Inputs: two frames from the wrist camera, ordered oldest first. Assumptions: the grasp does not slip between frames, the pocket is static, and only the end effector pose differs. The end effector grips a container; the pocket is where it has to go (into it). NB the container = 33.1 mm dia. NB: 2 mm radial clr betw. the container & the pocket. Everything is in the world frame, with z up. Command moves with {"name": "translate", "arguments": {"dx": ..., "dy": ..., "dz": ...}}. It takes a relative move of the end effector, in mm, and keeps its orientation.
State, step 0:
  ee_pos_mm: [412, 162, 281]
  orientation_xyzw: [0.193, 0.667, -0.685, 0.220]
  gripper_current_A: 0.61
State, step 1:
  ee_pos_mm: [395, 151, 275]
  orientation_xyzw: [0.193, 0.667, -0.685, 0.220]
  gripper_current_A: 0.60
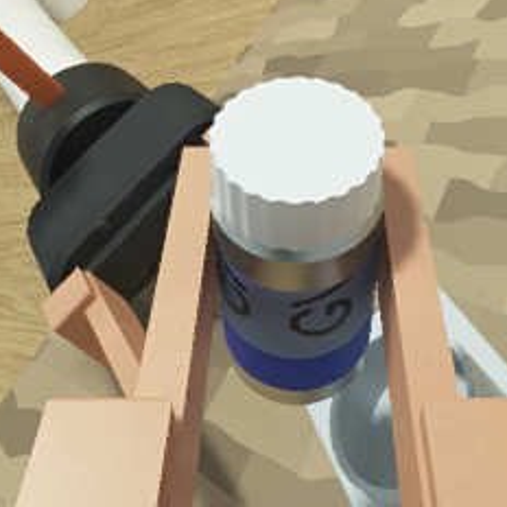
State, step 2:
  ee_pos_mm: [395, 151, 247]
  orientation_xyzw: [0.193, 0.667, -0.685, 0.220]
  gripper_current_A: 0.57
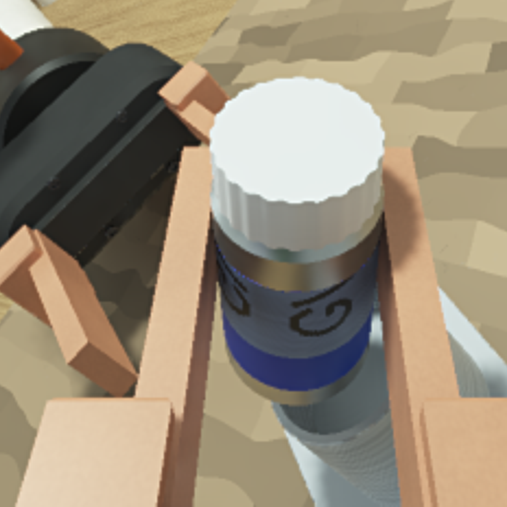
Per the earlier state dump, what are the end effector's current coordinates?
[395, 151, 247]
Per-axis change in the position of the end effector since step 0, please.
[-17, -11, -34]
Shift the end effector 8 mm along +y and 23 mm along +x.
{"name": "translate", "arguments": {"dx": 23, "dy": 8, "dz": 0}}
